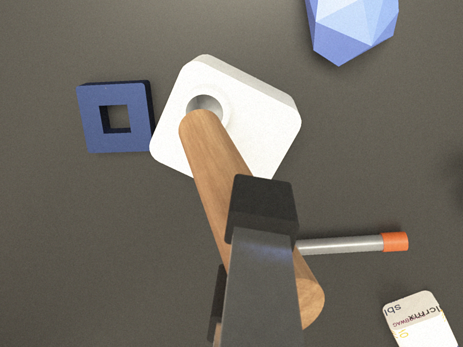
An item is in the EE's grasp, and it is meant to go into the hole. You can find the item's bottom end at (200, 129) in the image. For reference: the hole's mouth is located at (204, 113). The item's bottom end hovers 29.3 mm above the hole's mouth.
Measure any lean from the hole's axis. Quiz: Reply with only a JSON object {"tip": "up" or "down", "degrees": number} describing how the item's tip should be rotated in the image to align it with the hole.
{"tip": "down", "degrees": 8.7}

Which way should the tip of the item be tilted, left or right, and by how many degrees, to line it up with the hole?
Right, 18.3 degrees

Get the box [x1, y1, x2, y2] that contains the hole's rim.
[185, 94, 223, 131]

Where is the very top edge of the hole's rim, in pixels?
(203, 94)

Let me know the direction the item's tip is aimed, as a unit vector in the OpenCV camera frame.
[-0.25, -0.49, 0.83]

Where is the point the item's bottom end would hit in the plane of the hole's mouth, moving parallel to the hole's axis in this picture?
(209, 112)

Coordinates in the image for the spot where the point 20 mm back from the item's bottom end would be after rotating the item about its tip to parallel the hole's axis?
(191, 145)
